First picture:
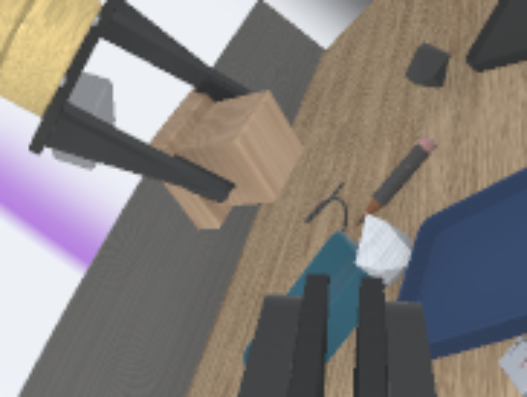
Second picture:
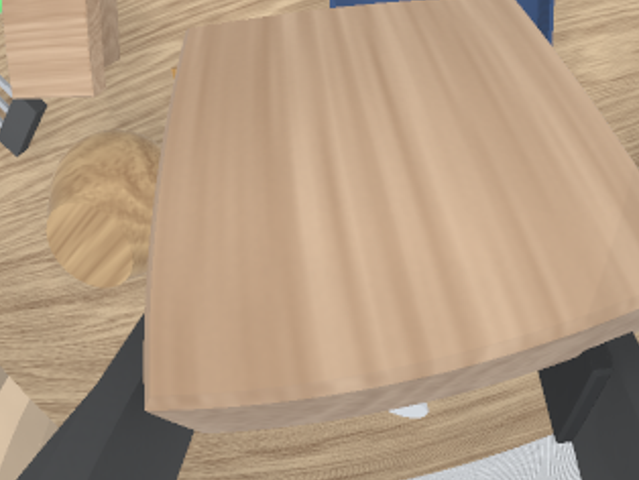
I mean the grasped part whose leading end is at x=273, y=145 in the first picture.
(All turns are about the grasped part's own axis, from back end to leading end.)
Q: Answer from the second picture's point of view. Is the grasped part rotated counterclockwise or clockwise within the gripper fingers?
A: Counterclockwise

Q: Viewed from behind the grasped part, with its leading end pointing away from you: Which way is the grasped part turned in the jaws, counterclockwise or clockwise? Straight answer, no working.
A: Counterclockwise
